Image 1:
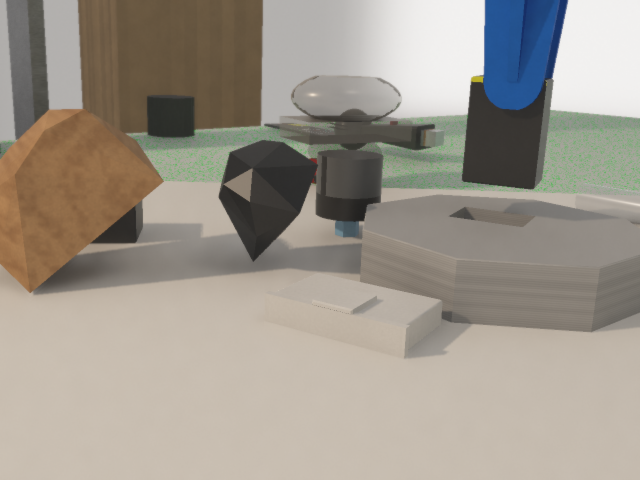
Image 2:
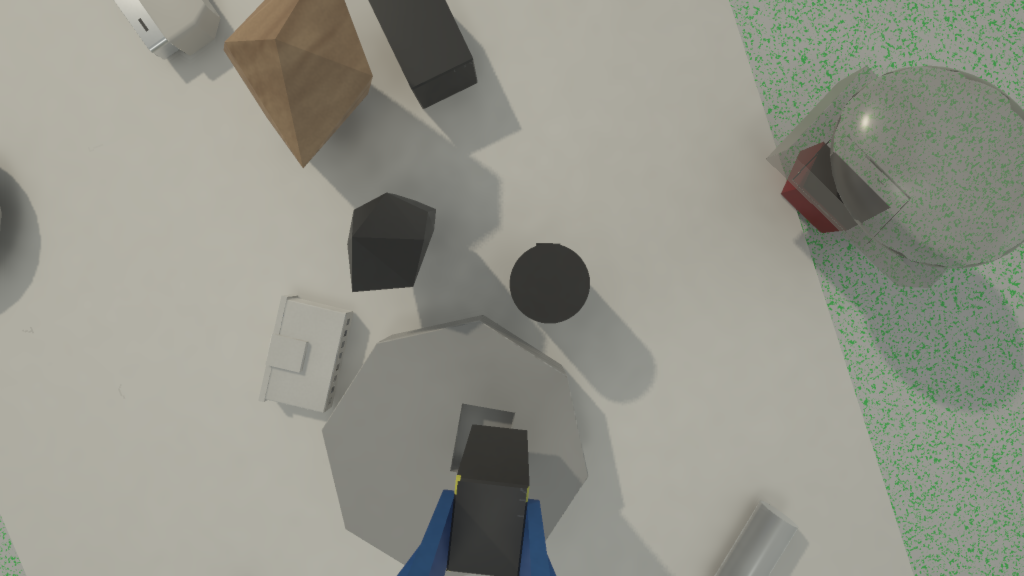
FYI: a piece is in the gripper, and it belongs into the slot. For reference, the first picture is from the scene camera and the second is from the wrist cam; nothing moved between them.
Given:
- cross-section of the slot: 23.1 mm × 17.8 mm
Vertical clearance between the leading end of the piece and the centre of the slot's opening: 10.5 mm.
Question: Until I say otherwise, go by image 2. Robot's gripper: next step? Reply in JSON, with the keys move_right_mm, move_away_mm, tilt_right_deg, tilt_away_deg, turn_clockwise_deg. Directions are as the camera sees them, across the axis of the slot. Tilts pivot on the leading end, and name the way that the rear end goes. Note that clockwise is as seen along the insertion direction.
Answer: {"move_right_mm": -5.1, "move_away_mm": -1.0, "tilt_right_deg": 1, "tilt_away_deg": 0, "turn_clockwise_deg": 4}
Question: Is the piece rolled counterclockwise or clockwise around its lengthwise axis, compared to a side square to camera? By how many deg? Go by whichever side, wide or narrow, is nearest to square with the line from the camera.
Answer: Counterclockwise, 1°
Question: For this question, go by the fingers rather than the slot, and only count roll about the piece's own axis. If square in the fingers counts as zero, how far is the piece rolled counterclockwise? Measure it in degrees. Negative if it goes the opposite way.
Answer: 0
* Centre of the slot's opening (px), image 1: (492, 216)
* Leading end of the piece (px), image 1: (502, 181)
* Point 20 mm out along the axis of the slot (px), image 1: (498, 152)
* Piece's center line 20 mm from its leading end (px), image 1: (508, 117)
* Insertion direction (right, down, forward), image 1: [-0.04, 0.97, 0.24]
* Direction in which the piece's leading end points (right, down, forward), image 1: [-0.04, 0.96, 0.26]
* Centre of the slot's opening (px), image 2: (482, 442)
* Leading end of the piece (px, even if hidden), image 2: (496, 461)
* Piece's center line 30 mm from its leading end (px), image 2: (488, 523)
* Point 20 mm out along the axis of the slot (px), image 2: (477, 472)
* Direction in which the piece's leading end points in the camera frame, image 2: [0.00, -0.05, 1.00]
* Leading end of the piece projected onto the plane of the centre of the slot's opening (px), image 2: (497, 446)
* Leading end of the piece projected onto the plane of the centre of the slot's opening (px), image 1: (499, 213)
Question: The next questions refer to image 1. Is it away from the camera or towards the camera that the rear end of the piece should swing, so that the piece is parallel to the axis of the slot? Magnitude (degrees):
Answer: Away, 1°
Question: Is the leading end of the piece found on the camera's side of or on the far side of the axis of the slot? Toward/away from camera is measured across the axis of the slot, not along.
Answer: Far side
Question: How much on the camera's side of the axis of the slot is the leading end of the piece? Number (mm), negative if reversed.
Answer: -4.8
